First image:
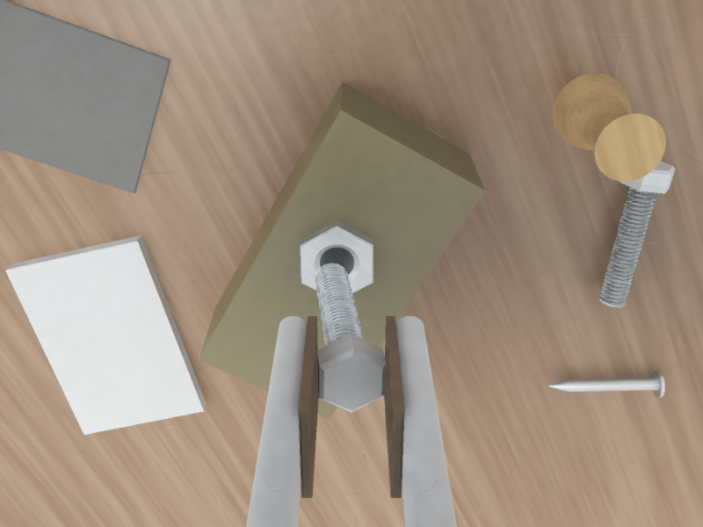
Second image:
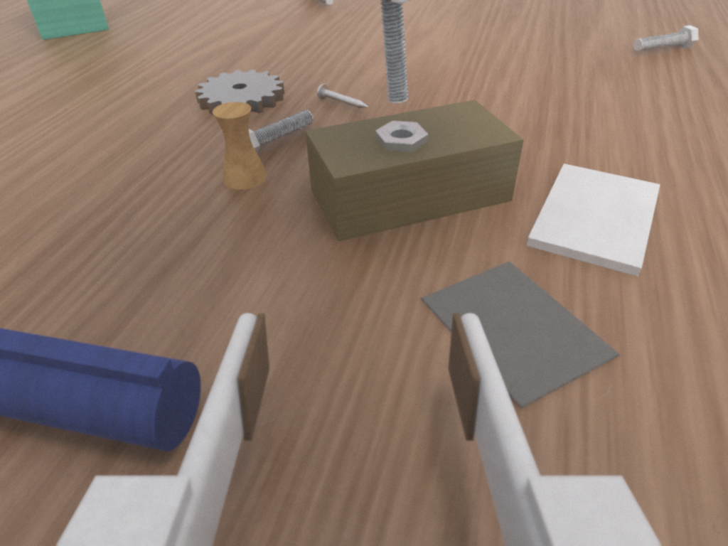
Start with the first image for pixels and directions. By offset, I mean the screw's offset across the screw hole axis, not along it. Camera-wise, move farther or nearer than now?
Farther
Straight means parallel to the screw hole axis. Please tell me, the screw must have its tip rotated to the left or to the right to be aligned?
To the right.
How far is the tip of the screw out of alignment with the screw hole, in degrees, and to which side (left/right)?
7 degrees, left
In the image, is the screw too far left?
Yes
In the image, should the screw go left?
No
